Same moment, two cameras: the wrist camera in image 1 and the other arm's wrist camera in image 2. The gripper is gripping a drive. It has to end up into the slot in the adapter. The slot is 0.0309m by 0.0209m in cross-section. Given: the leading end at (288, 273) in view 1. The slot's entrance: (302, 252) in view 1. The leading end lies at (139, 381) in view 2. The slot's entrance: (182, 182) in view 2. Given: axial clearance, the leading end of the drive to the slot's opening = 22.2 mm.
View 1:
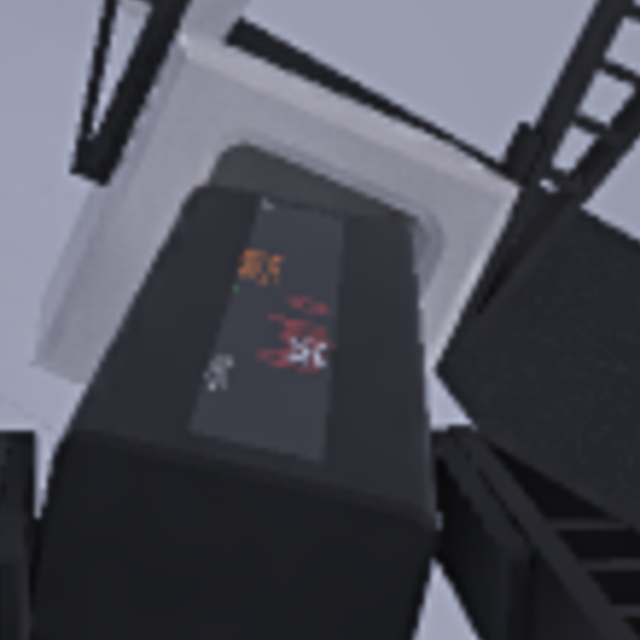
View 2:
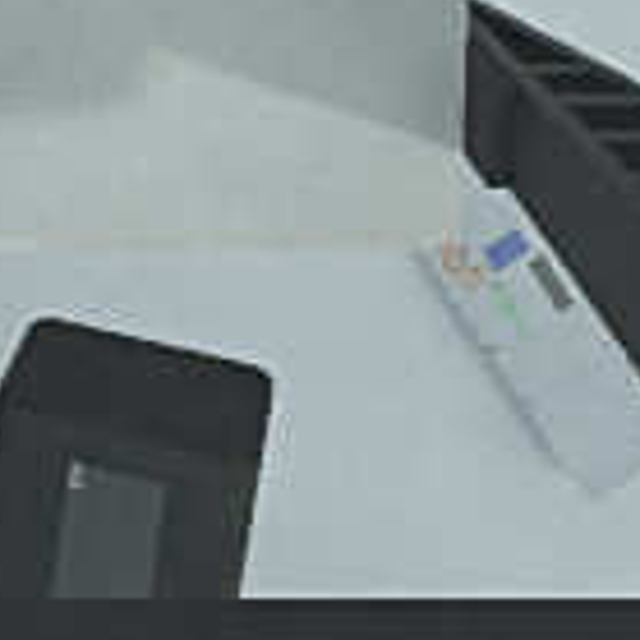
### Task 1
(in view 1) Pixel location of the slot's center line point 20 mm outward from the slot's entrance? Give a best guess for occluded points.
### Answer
(319, 281)
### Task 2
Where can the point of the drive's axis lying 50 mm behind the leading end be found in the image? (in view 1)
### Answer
(264, 392)
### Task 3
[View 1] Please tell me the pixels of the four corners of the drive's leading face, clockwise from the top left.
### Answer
(195, 184), (412, 231), (381, 360), (169, 313)
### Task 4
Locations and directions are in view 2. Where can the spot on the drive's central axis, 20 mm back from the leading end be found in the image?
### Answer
(116, 542)
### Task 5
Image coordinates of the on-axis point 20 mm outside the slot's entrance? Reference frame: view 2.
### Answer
(180, 363)
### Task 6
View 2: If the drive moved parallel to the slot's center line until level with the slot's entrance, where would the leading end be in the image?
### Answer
(141, 181)
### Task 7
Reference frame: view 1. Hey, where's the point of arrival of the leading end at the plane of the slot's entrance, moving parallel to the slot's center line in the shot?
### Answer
(272, 242)
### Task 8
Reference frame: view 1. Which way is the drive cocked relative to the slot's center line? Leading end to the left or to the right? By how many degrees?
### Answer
Right, 8°
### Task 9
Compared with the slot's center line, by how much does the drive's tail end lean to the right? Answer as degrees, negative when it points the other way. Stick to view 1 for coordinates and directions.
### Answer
-8
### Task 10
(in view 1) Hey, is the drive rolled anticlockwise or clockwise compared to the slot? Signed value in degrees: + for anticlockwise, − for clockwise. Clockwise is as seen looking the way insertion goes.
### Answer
+13
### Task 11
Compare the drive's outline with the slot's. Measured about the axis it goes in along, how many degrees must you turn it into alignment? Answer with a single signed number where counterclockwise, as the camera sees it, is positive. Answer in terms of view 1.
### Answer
-13 degrees
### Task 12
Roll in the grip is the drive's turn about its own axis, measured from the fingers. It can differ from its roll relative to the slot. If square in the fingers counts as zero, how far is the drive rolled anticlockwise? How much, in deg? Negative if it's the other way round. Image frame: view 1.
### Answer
-11
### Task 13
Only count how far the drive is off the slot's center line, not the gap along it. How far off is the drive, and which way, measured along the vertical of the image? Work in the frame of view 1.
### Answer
1.4 mm toward the top
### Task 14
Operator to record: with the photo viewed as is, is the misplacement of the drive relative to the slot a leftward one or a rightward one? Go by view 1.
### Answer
Leftward
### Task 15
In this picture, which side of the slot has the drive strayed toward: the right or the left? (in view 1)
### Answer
It has strayed toward the left.
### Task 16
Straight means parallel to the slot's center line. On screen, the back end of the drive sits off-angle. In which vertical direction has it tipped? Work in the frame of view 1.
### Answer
Down
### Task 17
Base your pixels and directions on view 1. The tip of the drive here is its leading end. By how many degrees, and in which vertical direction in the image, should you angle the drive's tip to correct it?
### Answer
3° down
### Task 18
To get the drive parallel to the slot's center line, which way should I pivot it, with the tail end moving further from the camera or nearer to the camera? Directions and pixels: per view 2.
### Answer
Nearer
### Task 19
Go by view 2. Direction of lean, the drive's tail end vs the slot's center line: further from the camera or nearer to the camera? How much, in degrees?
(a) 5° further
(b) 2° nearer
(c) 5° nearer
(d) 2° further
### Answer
a
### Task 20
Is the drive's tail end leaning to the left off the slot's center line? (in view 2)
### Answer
Yes
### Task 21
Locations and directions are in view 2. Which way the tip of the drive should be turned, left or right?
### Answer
It should be turned to the left.
